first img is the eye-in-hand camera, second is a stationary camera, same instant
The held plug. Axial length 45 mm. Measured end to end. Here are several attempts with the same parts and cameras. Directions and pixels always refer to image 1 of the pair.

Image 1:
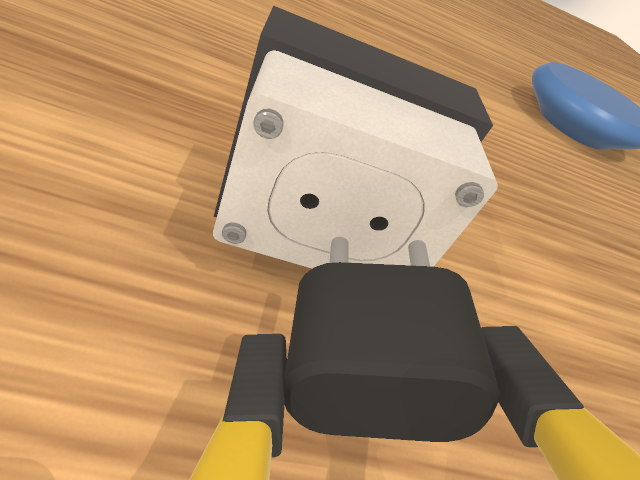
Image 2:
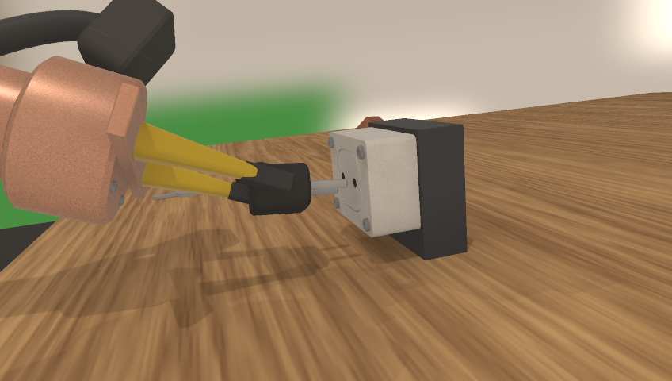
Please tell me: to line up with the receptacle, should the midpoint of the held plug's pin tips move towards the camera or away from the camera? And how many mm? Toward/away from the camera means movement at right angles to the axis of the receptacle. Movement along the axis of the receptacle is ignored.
4.7 mm towards
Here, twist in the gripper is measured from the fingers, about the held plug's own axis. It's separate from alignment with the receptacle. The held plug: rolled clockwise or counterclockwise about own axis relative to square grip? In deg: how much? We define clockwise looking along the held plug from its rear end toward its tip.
1 degree clockwise
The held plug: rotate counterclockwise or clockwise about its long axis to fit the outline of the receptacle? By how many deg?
20 degrees clockwise

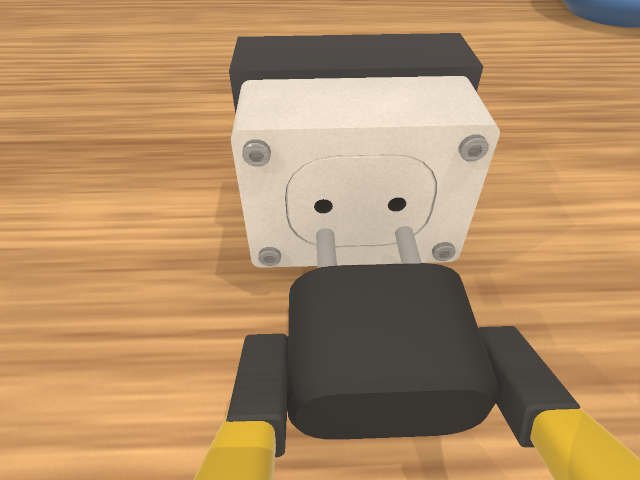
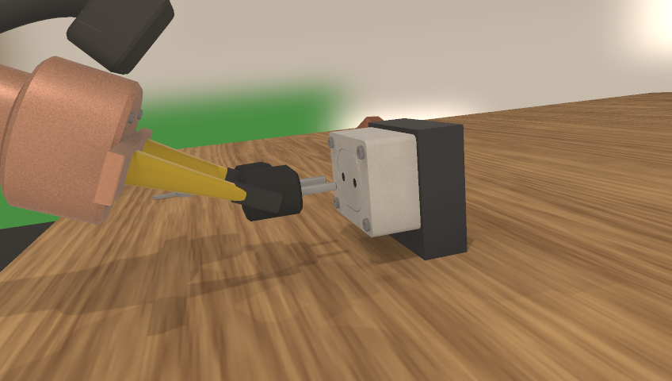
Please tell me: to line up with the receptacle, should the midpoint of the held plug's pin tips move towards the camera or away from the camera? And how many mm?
0.0 mm
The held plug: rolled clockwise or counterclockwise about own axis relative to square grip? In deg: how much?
0 degrees
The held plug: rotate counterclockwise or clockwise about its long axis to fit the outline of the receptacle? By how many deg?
0 degrees

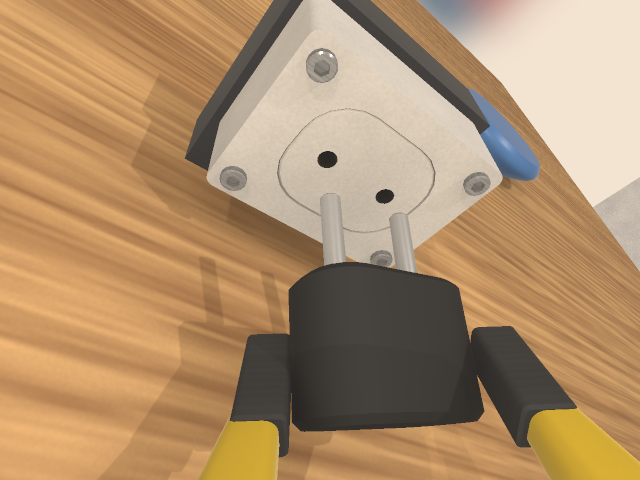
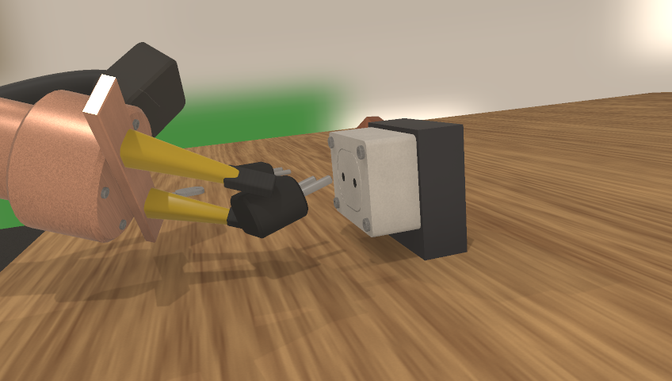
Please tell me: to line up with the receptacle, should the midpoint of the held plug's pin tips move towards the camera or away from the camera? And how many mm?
2.4 mm away
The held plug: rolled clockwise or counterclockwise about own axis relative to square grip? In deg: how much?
32 degrees clockwise
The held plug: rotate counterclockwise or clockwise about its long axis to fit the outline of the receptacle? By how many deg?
7 degrees clockwise

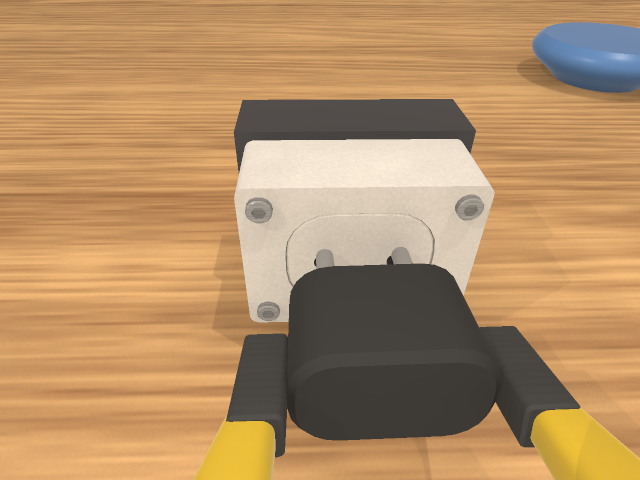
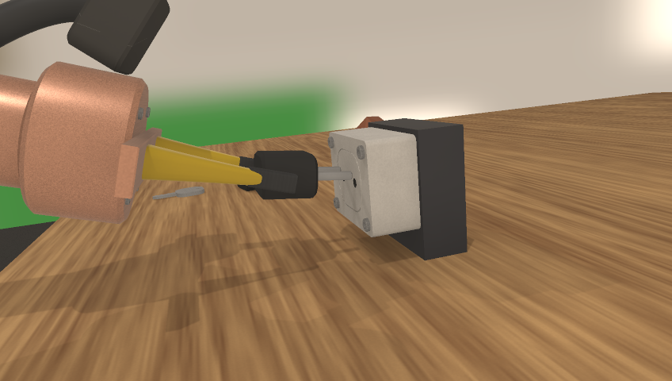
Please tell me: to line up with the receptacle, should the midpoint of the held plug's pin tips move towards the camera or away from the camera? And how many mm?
3.8 mm away
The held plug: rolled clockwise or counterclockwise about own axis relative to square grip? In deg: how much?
0 degrees
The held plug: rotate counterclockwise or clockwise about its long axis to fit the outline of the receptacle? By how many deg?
1 degree clockwise
